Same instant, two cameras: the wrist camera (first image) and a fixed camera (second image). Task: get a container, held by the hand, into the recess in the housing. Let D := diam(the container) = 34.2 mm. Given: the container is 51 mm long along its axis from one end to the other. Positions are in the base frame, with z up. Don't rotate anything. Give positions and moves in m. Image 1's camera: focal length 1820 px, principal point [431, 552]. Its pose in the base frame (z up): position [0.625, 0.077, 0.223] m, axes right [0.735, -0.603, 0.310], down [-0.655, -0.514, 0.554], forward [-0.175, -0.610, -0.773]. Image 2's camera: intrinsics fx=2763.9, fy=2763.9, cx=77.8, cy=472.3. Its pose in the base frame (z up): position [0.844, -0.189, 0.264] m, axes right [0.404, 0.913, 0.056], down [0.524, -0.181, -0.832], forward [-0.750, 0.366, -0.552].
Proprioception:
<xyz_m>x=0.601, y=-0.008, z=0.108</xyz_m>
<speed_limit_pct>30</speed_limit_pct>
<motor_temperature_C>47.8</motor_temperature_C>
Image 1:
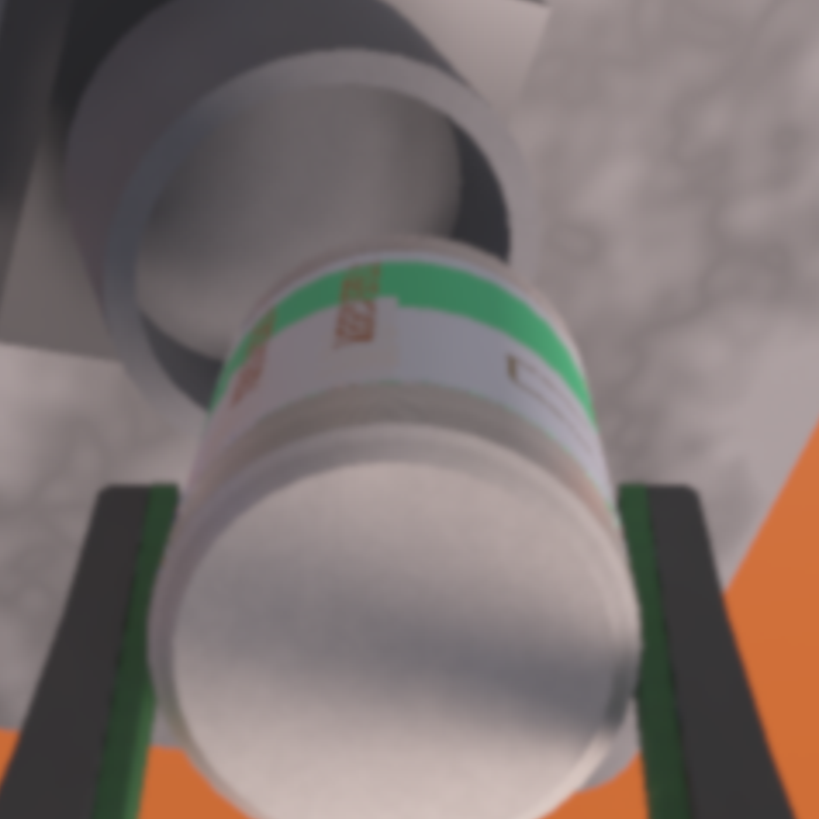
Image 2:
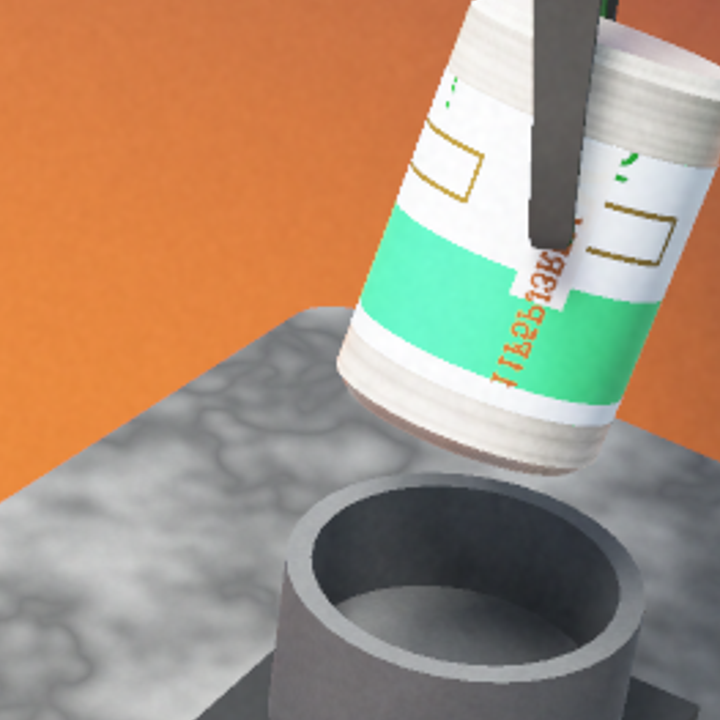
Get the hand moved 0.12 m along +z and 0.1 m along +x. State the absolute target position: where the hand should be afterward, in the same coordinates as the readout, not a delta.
x=0.701, y=-0.008, z=0.228
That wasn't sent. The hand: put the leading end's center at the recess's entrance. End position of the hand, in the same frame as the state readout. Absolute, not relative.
x=0.602, y=-0.005, z=0.085
